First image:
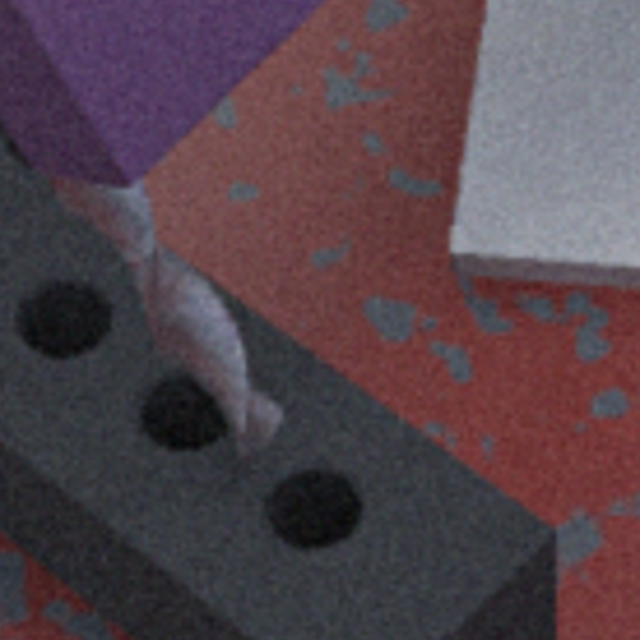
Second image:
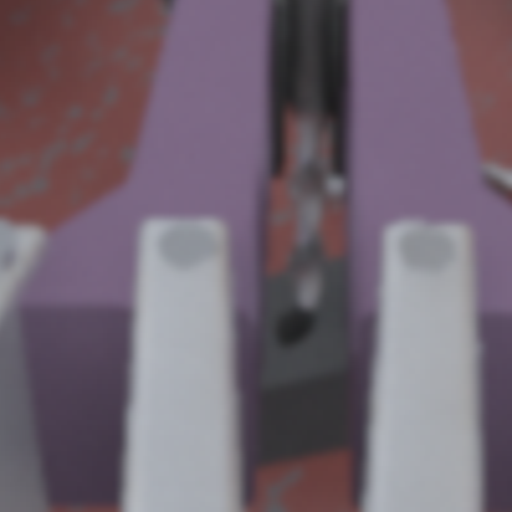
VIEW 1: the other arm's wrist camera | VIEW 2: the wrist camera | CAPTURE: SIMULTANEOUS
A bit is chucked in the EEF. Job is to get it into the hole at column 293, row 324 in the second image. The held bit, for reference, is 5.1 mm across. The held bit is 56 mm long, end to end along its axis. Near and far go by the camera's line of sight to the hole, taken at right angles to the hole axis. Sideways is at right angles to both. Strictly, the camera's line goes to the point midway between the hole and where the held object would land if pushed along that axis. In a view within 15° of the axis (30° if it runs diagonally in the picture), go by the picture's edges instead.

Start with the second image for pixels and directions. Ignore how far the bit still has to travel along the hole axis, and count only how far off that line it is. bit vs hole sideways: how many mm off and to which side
3.6 mm, right

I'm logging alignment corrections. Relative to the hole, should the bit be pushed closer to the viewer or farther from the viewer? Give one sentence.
It should be pushed farther from the viewer.

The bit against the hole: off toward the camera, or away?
toward the camera

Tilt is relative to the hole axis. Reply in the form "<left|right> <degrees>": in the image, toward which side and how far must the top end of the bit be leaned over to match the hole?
left 25
